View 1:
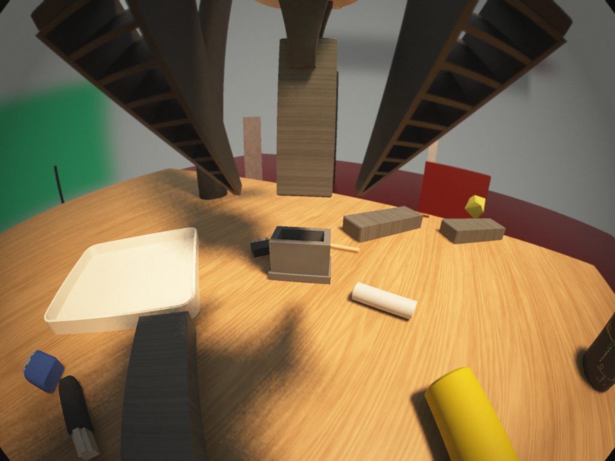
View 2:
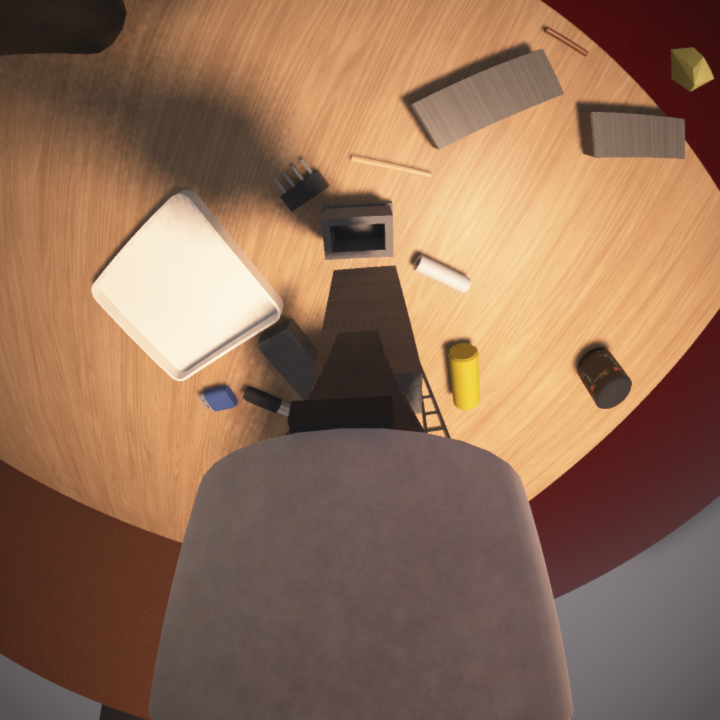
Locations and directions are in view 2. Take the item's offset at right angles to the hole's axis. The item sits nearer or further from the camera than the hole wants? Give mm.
Further, 14.1 mm.

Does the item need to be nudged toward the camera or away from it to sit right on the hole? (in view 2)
Toward it

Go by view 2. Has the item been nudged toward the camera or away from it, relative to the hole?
Away from it

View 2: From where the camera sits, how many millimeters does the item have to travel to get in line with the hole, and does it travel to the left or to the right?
4.7 mm, to the left

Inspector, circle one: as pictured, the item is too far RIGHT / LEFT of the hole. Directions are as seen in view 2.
Right

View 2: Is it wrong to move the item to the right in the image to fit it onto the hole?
Yes

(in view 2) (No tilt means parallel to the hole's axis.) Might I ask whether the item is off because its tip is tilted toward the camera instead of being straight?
No

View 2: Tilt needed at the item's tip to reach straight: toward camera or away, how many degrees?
Toward, 4.0°

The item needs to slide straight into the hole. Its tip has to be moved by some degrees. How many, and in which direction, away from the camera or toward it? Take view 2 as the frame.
4.0 degrees, toward the camera.
